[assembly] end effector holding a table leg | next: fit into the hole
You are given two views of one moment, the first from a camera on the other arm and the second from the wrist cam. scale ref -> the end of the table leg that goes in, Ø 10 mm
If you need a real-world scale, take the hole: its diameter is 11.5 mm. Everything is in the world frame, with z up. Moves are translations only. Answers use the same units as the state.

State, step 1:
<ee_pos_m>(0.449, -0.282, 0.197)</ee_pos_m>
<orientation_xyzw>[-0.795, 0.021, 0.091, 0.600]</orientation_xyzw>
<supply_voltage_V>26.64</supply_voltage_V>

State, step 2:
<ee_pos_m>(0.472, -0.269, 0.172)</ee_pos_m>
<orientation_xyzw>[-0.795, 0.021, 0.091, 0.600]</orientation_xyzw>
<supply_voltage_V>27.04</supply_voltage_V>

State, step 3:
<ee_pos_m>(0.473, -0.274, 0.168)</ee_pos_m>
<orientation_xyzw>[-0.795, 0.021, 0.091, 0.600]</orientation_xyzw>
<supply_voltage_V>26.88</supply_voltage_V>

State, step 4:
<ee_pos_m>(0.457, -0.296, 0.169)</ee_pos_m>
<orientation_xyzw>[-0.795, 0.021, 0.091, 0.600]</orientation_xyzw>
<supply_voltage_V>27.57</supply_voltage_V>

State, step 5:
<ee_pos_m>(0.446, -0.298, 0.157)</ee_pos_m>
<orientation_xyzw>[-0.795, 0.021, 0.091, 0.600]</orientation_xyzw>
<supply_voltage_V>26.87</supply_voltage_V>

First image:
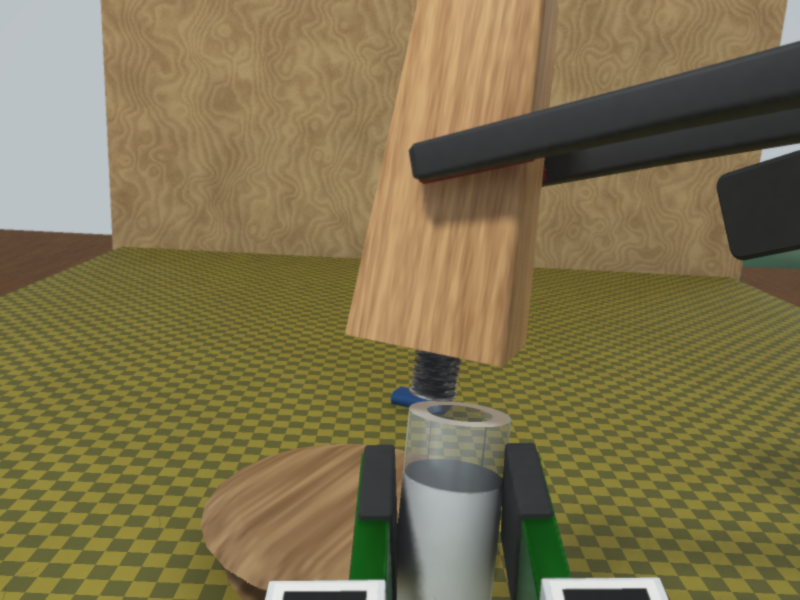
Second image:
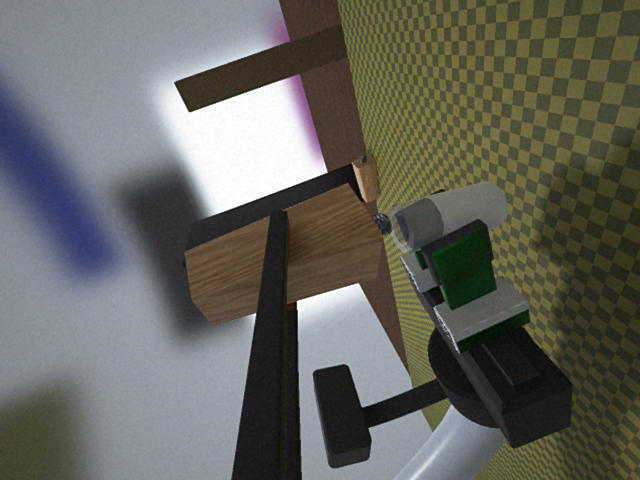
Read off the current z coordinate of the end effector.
0.157 m
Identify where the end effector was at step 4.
(0.457, -0.296, 0.169)
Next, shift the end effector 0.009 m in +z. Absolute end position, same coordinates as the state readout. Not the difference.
(0.446, -0.298, 0.166)
